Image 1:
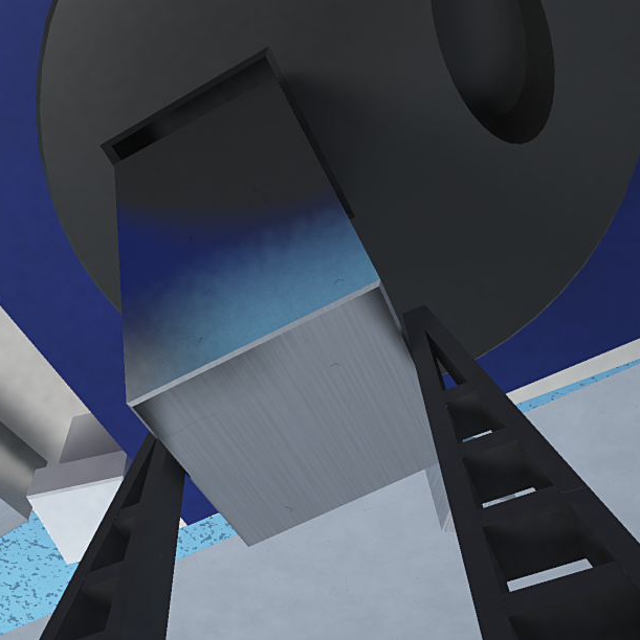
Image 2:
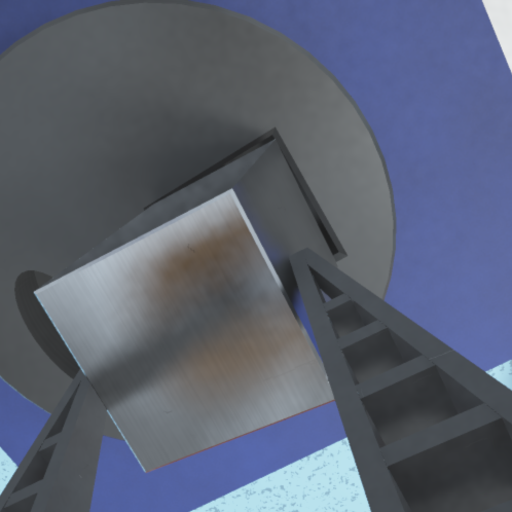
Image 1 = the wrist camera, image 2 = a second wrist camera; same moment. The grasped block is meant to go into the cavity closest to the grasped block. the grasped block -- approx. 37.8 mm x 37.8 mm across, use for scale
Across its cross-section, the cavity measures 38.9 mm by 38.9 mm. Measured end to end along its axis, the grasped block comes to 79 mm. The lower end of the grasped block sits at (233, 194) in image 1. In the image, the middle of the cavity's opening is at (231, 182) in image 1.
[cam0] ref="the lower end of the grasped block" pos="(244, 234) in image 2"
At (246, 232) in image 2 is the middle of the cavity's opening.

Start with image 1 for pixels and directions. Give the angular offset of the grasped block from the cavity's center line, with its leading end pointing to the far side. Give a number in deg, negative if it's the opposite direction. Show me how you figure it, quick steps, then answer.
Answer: Leading end at (233, 194)
50 mm back along its center line: (272, 321)
If it were straight, that would be at (228, 302)
The difference has a component of 18.8 px to the far side
At about 5.08 px/mm, that's 18.8 / 5.08 = 3.7 mm
Its tail end leans asin(3.7 / 50) = 4° that way, so its leading end points to the near side
Answer: -4

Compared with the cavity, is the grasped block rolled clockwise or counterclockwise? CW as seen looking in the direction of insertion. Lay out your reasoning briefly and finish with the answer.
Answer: Across its leading end, its midline runs from (162, 231) to (308, 154)
Matched to the cavity, that would run from (164, 234) to (306, 151)
So it's rolled about 3° clockwise
Answer: clockwise

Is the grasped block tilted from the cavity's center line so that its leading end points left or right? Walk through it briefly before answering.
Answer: Leading end at (233, 194)
50 mm back along its center line: (272, 321)
If it were straight, that would be at (228, 302)
The difference has a component of 46.1 px right
At about 5.79 px/mm, that's 46.1 / 5.79 = 8.0 mm
Its tail end leans asin(8.0 / 50) = 9° that way, so its leading end points left
Answer: left

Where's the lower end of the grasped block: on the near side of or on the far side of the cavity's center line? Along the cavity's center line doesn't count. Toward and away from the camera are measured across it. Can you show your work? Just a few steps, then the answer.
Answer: Image 1: leading end at (233, 194), cavity at (231, 182)
Image 2: leading end at (244, 234), cavity at (246, 232)
Let g be the gap along the axis, d the offset away from image 1's camera, and s the offset to the right in image 1
s ≈ 0.7 mm
In image 1 it looks 2.5 mm out along the axis: 0.35 g + 0.94 d - 0.01 s = 2.5
In image 2 it looks 0.4 mm out along the axis: 0.31 g - 0.94 d - 0.15 s = 0.4
Solving: g = 4.6 mm, d = 1.0 mm
Answer: far side

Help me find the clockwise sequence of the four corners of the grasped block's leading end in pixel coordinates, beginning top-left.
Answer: (117, 164), (273, 79), (339, 220), (200, 291)

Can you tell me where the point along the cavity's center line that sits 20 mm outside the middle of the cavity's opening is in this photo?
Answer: (229, 217)

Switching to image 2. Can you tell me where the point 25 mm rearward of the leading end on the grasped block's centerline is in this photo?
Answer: (231, 258)

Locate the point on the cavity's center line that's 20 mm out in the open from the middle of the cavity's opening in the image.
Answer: (249, 256)

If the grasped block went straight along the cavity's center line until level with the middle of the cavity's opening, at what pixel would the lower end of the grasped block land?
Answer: (244, 229)

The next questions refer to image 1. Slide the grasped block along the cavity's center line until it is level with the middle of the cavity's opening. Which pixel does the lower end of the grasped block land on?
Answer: (234, 186)

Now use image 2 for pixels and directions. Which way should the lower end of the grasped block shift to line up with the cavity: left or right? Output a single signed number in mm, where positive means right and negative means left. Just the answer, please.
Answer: +0.6
